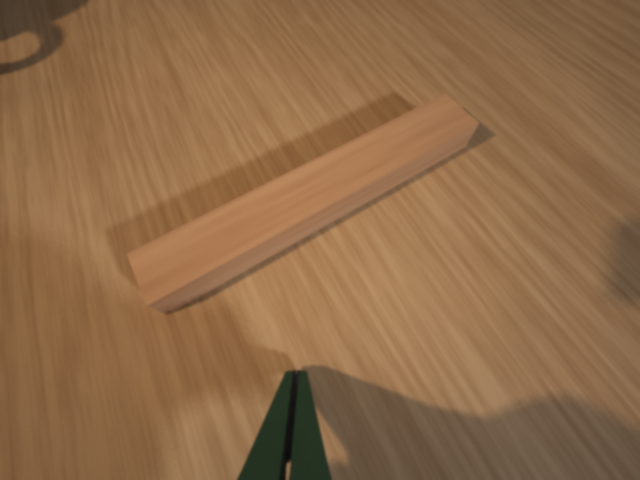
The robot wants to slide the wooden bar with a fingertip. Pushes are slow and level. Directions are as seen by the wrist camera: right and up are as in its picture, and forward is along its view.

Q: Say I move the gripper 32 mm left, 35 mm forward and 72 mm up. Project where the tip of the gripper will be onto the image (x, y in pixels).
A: (236, 191)

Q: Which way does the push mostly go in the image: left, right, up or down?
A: up

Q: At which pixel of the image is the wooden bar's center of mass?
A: (320, 192)

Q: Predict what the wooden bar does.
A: It slides, and turns clockwise by about 25° (seen from above).

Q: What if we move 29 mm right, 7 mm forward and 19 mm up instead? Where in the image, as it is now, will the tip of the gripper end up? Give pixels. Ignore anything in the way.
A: (373, 318)

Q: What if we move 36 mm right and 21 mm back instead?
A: (412, 404)
